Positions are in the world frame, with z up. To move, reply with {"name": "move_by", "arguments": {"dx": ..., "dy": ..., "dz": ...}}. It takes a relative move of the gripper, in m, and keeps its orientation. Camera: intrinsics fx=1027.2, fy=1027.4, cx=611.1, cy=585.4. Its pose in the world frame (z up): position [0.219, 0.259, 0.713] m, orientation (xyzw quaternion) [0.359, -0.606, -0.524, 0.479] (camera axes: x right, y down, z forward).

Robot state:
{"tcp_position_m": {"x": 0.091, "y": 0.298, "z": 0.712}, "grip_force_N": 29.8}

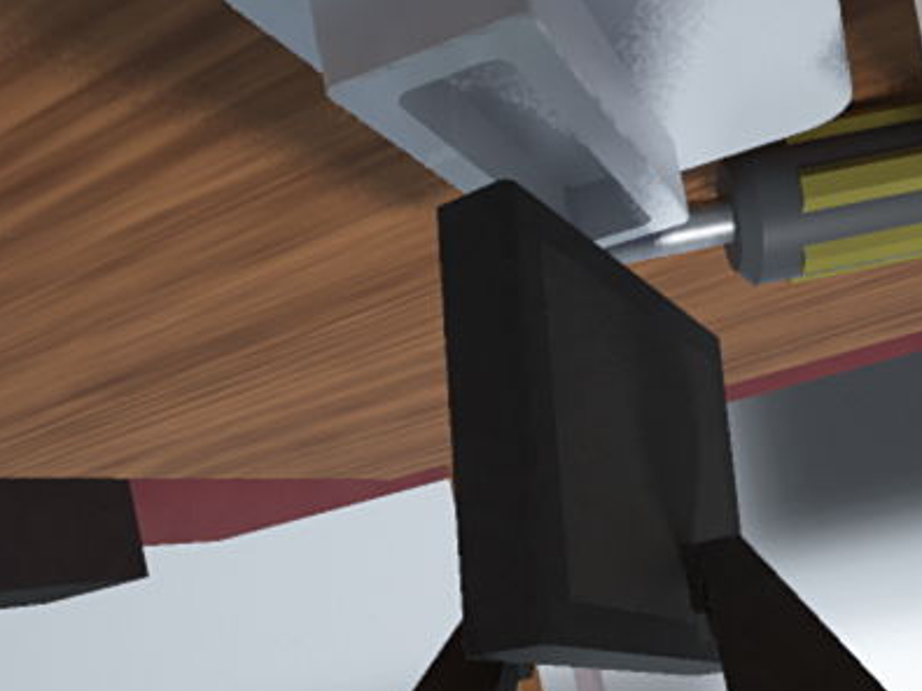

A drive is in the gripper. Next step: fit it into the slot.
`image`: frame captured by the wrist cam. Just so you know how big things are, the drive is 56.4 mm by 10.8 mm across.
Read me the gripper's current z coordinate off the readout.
0.712
